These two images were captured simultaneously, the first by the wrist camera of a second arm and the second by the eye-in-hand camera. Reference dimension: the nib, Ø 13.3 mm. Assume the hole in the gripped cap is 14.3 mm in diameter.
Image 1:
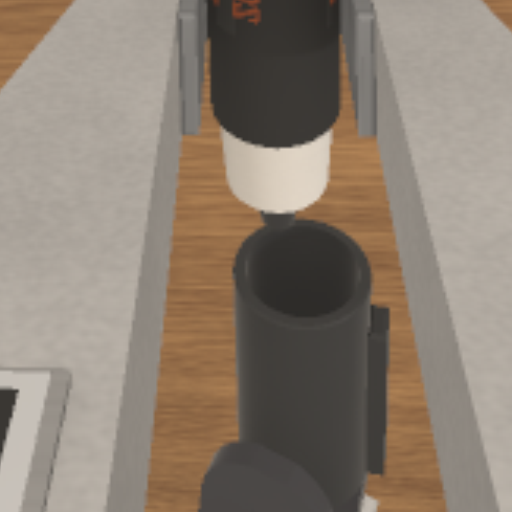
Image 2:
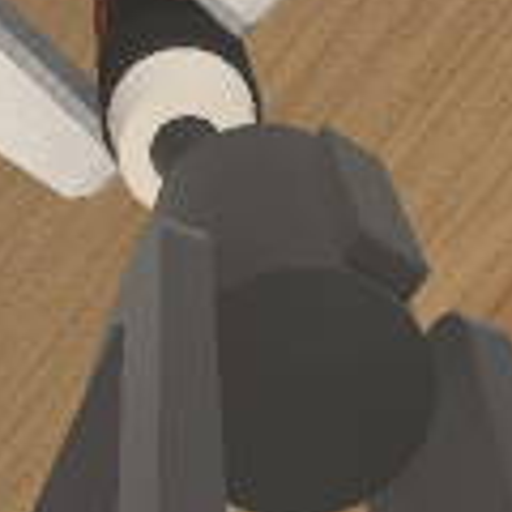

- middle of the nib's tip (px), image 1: x=278, y=217
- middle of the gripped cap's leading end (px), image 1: x=301, y=269
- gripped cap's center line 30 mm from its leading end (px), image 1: x=303, y=437
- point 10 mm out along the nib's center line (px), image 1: x=279, y=279
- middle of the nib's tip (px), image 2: x=192, y=176
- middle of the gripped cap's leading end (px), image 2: x=262, y=229
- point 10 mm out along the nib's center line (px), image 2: x=200, y=215
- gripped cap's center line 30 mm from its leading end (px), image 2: x=297, y=381
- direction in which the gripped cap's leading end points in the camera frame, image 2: [-0.01, -0.32, 0.95]
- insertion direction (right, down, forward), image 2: [-0.02, -0.33, 0.94]
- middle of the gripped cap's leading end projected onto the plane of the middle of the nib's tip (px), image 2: x=248, y=180
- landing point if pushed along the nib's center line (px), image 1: x=300, y=194
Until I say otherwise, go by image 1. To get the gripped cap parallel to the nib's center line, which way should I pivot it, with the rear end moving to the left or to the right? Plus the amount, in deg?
0°
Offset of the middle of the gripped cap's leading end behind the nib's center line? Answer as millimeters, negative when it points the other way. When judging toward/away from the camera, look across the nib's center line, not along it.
3.8
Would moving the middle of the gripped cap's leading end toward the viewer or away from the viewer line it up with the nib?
toward
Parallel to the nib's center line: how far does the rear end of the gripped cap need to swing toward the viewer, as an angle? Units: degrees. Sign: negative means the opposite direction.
-1
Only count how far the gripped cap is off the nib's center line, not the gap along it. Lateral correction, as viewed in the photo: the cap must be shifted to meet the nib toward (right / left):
Left
